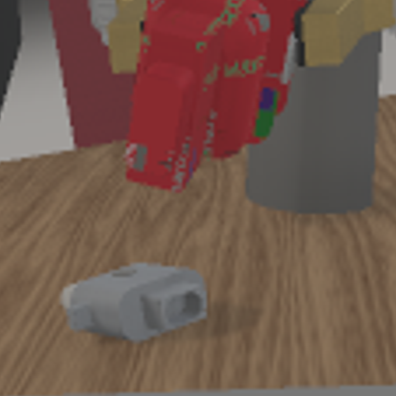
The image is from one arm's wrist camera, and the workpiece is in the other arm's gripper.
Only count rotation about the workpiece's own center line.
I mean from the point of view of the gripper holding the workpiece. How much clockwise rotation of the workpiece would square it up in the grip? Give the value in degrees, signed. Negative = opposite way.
16
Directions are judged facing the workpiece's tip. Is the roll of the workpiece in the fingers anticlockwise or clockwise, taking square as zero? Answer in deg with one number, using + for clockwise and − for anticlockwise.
16
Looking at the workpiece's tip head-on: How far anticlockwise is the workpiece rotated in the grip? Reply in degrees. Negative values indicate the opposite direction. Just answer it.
-16
